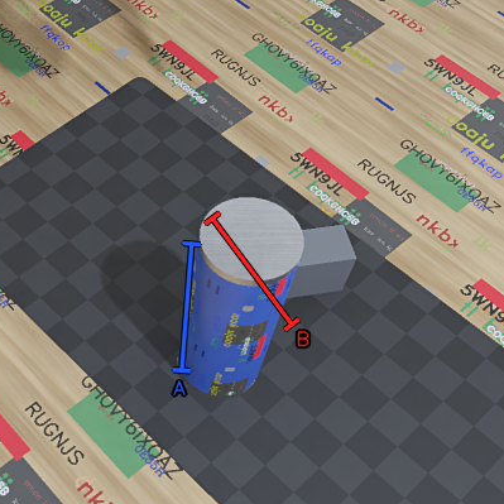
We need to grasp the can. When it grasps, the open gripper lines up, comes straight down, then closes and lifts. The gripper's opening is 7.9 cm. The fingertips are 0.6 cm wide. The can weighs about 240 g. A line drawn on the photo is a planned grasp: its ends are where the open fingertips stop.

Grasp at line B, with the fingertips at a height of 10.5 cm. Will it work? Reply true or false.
true
